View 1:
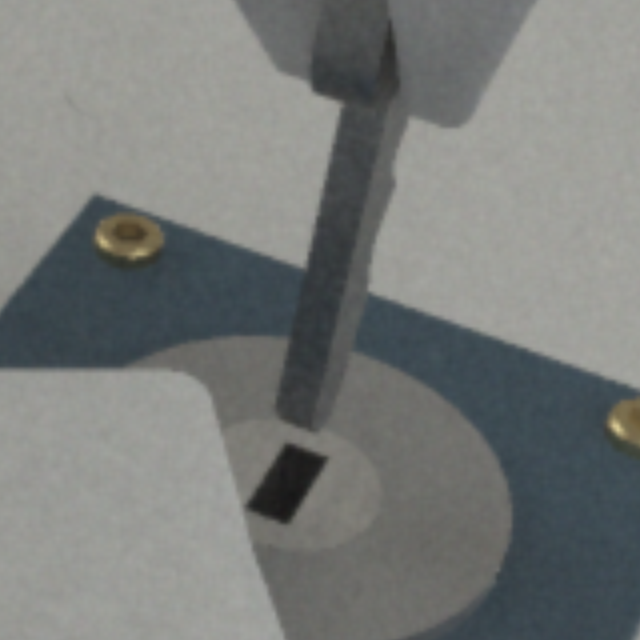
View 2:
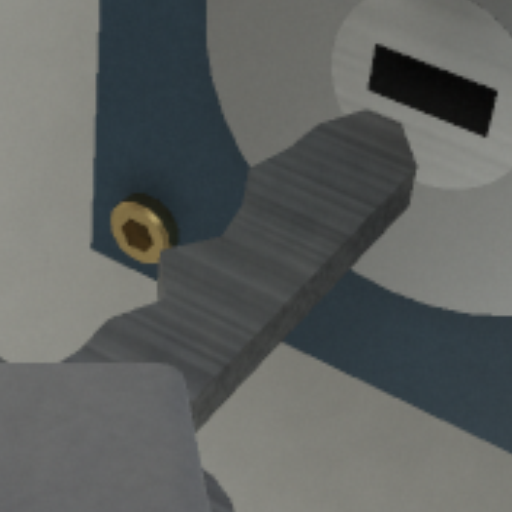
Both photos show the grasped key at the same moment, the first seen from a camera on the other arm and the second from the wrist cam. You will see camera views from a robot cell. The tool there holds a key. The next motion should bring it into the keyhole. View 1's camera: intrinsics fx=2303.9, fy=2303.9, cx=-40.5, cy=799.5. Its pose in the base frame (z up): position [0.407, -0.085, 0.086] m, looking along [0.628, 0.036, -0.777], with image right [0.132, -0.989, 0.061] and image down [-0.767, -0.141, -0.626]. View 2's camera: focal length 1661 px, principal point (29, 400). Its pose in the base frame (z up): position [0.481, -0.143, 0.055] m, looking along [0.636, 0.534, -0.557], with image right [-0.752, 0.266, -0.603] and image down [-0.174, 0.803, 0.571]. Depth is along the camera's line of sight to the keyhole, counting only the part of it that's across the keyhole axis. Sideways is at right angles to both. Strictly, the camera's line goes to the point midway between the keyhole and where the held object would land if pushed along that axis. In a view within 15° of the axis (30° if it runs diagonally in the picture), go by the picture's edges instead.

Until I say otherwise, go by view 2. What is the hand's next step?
It's lined up and straight, so push it straight in.
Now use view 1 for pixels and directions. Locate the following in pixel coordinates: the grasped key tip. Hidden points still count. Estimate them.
(305, 418)
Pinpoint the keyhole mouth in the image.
(287, 483)
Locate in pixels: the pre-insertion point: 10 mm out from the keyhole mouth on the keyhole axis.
(312, 374)
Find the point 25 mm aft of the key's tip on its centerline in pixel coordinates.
(379, 105)
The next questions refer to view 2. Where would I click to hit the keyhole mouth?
(431, 90)
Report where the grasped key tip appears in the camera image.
(380, 135)
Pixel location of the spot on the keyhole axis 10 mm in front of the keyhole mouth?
(348, 173)
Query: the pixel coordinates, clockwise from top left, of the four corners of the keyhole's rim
(375, 42), (498, 90), (487, 137), (367, 89)
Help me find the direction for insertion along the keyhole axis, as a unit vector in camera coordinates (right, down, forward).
[0.60, -0.57, 0.56]
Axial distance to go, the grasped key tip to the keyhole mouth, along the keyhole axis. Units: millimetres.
6.0 mm
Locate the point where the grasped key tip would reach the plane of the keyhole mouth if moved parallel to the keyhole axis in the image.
(429, 86)
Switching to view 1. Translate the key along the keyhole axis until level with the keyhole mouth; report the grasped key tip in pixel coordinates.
(290, 483)
